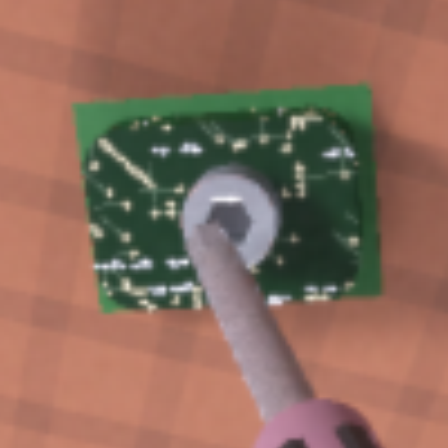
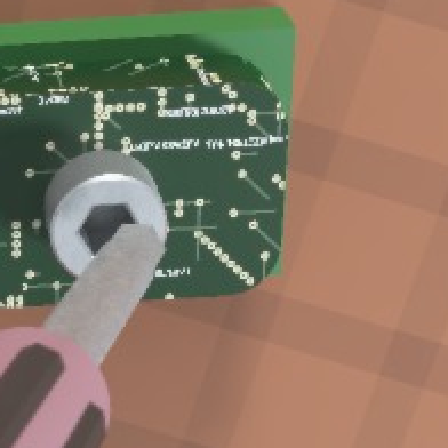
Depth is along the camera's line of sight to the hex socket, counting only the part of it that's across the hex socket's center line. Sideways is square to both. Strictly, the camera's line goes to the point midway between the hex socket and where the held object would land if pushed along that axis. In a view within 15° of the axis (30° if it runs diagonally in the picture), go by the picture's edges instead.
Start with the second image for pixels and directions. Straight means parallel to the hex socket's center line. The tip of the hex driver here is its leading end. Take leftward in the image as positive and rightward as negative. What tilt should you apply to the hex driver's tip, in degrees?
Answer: 11°
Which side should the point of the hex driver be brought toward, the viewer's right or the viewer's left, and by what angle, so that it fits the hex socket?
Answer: The viewer's left, 11°
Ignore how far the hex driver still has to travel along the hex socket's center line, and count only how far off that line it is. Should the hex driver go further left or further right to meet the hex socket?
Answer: left
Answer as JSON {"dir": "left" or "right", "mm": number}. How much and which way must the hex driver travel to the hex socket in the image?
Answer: {"dir": "left", "mm": 2}
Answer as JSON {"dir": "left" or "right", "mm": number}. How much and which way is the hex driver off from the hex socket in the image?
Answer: {"dir": "right", "mm": 2}
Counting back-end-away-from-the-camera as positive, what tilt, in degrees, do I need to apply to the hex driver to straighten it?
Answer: 15 degrees
